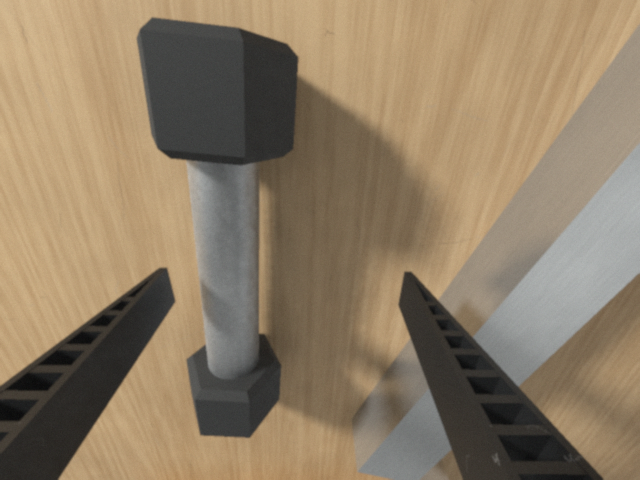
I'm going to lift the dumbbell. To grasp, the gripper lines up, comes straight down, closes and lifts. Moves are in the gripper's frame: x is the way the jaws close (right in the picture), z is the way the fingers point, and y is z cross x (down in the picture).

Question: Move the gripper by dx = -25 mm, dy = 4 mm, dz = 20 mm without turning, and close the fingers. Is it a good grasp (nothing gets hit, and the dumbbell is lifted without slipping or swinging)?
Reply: Yes

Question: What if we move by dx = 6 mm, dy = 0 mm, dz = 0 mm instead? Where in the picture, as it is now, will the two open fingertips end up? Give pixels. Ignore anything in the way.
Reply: (187, 285) and (416, 288)

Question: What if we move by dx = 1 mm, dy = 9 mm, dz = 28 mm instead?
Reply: (204, 265) and (385, 268)

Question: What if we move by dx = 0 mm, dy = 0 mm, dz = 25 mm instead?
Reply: (196, 252) and (386, 255)

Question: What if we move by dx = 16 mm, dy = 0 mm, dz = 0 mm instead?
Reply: (215, 285) and (443, 289)
